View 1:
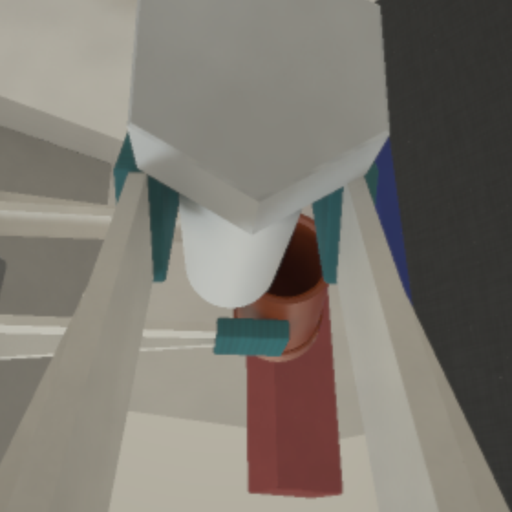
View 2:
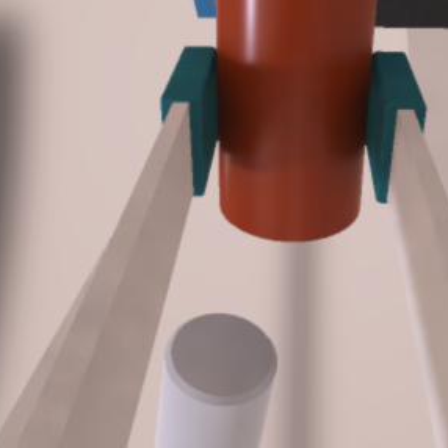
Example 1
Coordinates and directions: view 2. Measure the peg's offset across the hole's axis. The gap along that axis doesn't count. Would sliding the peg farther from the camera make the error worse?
No
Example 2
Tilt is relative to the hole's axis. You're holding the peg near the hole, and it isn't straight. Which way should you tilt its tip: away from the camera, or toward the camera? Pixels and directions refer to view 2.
away
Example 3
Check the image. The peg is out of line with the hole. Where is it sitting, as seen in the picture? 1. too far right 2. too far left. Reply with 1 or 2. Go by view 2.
2
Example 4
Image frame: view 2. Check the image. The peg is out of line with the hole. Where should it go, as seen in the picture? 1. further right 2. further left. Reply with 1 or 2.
1
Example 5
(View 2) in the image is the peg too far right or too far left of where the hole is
too far left
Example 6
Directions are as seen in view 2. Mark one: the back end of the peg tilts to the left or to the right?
left
